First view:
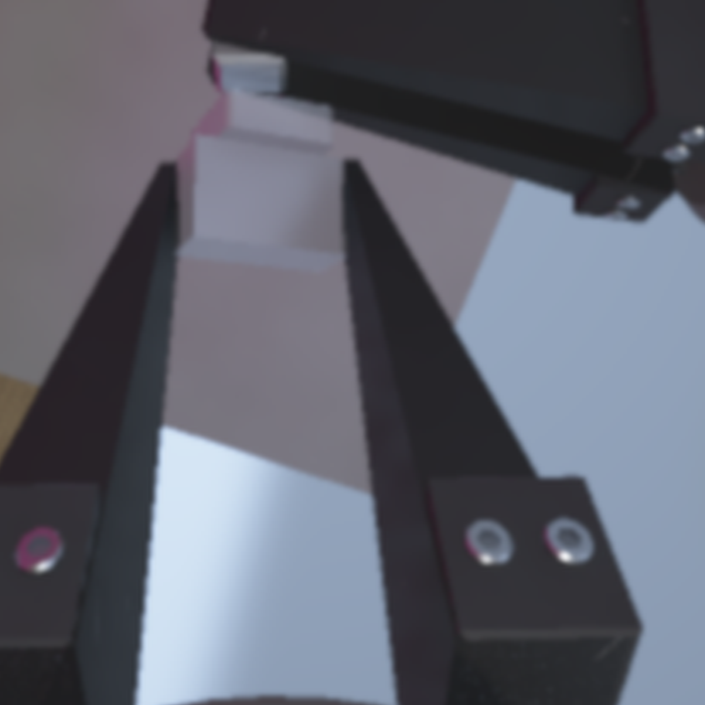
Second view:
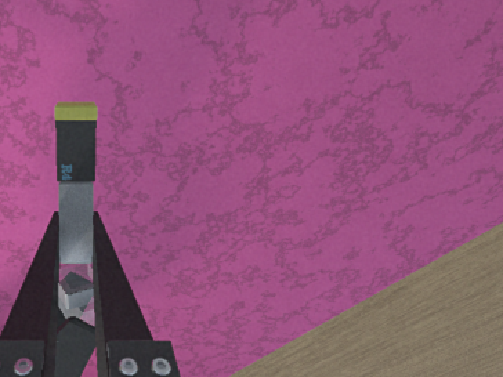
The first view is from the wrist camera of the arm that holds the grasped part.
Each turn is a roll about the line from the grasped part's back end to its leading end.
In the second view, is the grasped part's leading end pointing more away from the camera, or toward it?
toward

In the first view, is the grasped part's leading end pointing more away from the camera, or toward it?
away

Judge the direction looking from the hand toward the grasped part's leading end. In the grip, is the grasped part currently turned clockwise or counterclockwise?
clockwise
